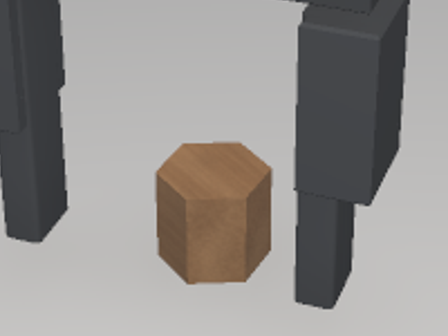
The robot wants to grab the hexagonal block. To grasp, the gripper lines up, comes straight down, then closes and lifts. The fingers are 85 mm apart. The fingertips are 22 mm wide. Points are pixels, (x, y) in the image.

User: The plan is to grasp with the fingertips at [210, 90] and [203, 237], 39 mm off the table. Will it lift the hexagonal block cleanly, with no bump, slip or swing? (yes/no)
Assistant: no
